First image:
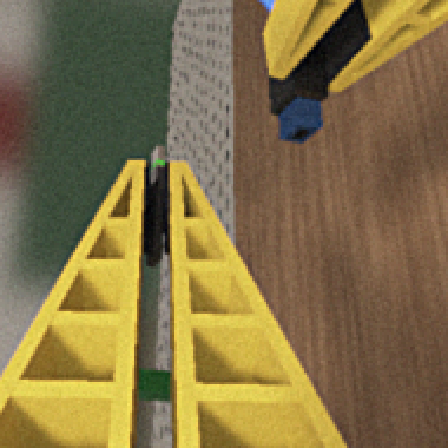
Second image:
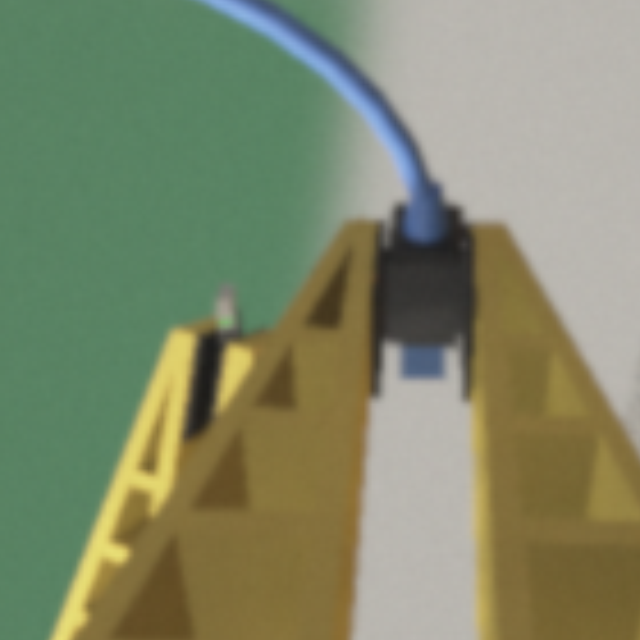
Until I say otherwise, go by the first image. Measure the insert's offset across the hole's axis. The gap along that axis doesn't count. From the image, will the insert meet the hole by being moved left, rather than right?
No

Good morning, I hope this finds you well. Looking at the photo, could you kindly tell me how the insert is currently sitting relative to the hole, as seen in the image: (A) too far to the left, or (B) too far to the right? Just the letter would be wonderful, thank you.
A

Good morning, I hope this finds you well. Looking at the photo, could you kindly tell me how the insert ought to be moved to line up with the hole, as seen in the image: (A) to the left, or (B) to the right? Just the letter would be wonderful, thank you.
B

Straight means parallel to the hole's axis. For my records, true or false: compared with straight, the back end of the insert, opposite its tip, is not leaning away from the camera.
True
